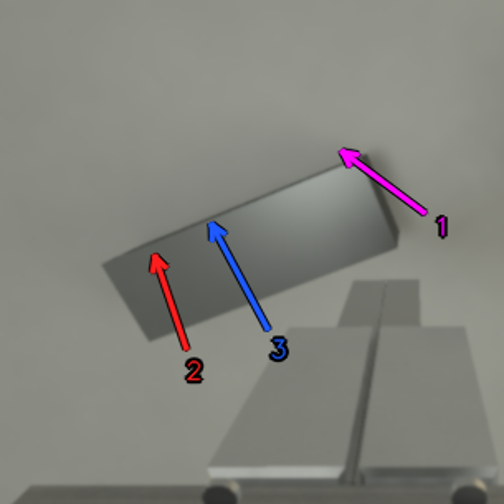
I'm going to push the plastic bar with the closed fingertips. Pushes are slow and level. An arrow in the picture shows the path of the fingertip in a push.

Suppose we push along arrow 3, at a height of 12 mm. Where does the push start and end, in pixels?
From [267, 328] to [211, 224]

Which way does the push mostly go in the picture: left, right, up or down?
up

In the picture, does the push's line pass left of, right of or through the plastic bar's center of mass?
Left of it

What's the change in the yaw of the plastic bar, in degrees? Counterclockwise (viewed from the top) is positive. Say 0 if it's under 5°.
-36
